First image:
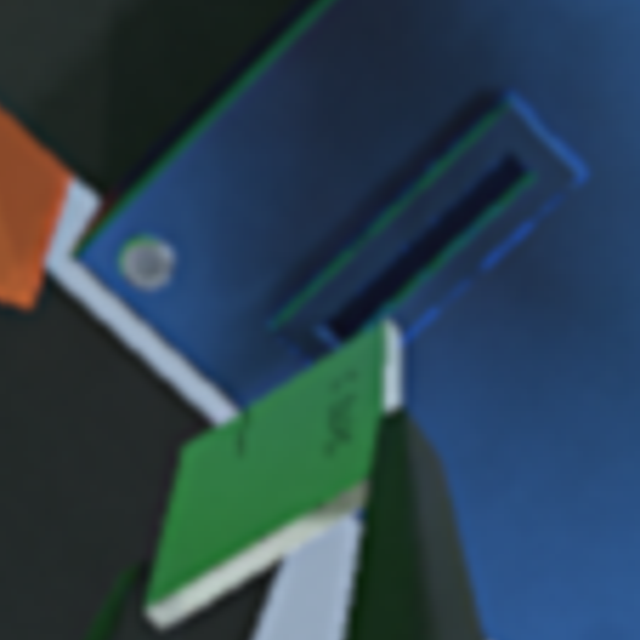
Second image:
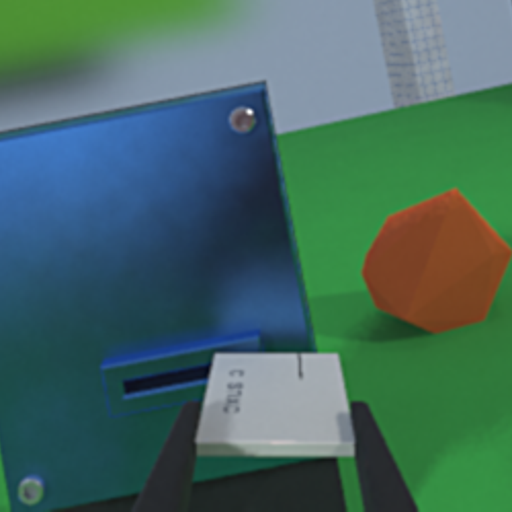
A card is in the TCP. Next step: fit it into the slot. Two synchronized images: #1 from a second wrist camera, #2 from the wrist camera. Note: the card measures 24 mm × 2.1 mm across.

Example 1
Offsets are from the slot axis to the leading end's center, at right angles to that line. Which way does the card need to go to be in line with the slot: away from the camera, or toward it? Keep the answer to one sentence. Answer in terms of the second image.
It needs to go away from the camera.
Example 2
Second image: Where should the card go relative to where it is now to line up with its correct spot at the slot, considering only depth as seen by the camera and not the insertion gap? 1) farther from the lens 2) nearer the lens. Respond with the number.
1
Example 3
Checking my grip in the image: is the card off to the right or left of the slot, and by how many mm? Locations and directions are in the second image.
Right, 17 mm
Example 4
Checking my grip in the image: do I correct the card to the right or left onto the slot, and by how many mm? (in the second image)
Left, 17 mm
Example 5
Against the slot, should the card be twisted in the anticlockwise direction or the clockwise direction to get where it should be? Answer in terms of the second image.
anticlockwise
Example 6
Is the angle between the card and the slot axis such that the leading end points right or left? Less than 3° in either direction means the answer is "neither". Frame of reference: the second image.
neither
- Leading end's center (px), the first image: [291, 391]
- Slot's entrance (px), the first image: [424, 253]
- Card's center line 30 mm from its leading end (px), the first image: [270, 539]
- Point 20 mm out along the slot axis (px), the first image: [420, 330]
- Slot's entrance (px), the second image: [184, 377]
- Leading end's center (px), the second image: [276, 358]
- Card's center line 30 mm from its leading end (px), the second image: [275, 442]
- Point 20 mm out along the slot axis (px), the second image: [168, 434]
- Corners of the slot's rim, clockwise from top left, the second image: [121, 382], [244, 358], [247, 372], [124, 396]
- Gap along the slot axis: 1 mm
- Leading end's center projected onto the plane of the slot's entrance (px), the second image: [276, 355]
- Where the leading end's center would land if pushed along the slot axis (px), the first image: [292, 386]
